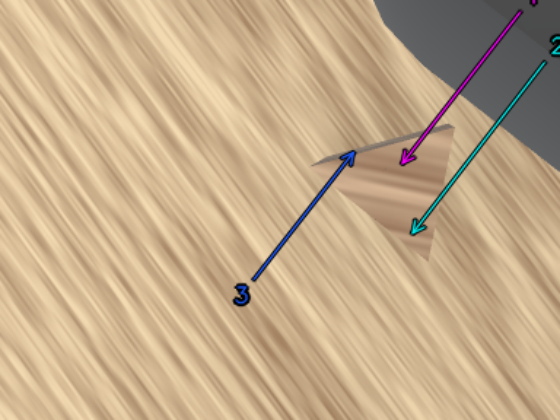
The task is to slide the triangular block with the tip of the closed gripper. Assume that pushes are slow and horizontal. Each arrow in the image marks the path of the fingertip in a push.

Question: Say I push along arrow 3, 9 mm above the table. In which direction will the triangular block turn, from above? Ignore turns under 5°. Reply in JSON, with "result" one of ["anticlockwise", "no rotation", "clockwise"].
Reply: {"result": "clockwise"}
